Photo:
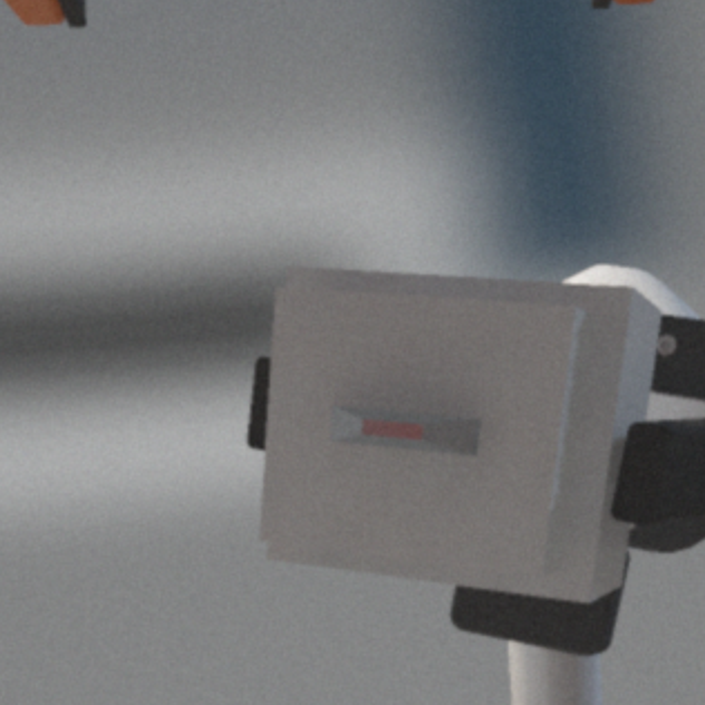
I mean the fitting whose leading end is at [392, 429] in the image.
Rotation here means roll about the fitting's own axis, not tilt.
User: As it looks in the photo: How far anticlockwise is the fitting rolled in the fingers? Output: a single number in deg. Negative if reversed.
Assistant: 5
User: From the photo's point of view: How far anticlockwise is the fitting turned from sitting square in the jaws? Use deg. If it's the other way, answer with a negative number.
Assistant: 5
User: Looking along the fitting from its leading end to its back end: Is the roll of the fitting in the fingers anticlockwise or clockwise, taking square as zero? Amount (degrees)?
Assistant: 5 deg anticlockwise
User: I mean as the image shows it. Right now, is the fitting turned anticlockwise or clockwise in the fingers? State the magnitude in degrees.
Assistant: 5 deg anticlockwise
